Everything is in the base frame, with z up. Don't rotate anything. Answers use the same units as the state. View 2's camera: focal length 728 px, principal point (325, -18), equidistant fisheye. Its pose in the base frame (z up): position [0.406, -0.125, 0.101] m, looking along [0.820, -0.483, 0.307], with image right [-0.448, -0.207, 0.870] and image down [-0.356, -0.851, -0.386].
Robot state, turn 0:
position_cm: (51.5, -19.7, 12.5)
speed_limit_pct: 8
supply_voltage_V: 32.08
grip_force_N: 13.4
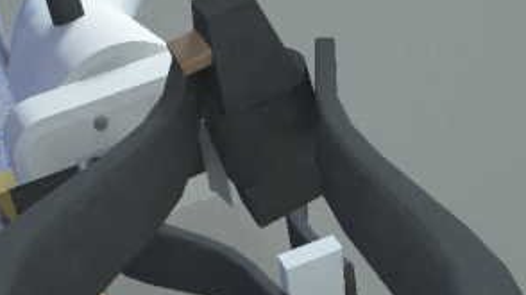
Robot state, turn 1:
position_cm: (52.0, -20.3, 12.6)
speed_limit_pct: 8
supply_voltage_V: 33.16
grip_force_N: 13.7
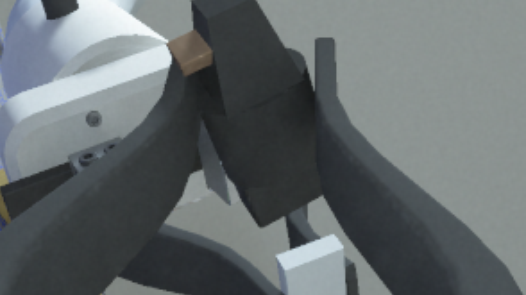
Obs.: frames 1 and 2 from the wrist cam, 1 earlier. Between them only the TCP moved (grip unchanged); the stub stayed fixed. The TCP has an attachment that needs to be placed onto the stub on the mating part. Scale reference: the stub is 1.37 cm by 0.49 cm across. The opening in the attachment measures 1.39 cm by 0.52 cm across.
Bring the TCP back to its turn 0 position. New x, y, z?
(51.5, -19.7, 12.5)
